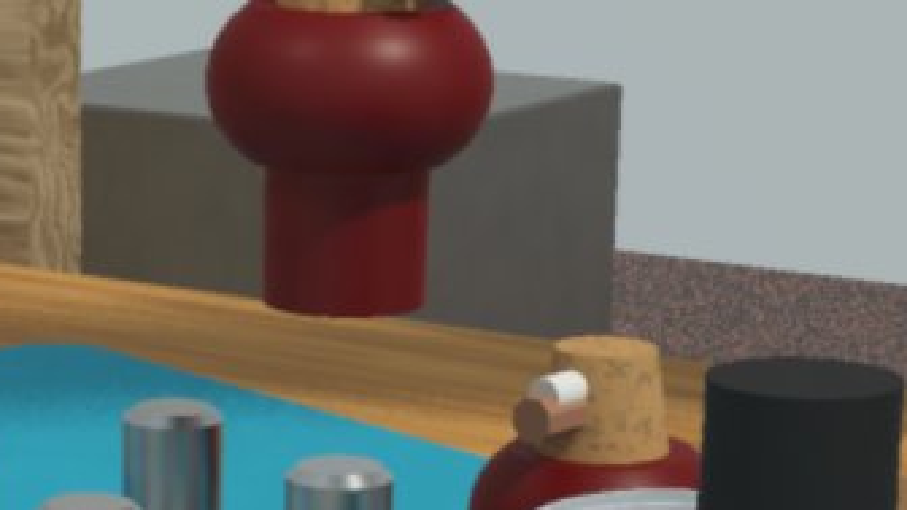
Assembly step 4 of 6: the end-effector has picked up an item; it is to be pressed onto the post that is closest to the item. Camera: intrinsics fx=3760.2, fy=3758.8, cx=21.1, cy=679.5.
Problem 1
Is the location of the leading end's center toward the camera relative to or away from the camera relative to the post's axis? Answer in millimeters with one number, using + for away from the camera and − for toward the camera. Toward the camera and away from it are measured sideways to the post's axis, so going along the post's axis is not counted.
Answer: 0.0
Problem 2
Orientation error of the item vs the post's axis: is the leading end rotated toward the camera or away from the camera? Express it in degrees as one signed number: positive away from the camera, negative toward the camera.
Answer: 0
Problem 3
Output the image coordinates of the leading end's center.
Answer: [343, 302]
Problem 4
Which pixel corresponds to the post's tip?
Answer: [339, 465]
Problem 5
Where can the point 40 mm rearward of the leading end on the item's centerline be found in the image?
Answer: [349, 66]
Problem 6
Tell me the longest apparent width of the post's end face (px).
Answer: 85 px
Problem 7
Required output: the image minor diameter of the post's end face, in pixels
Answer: 20 px
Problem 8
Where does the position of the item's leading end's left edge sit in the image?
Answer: [261, 300]
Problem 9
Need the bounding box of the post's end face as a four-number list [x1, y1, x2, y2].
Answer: [297, 455, 382, 475]
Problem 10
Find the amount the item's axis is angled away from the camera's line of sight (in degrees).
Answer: 79°
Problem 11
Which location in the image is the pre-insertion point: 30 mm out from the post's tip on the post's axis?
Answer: [343, 293]
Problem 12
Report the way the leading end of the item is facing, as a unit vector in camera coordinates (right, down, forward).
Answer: [0.00, 0.96, 0.29]
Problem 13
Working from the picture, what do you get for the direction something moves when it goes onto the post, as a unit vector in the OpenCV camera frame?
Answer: [0.00, 0.96, 0.29]
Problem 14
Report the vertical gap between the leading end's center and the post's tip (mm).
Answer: 28.5 mm
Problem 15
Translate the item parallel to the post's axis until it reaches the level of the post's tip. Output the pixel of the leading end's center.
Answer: [339, 465]
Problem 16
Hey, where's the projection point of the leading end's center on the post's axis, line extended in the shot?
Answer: [343, 302]
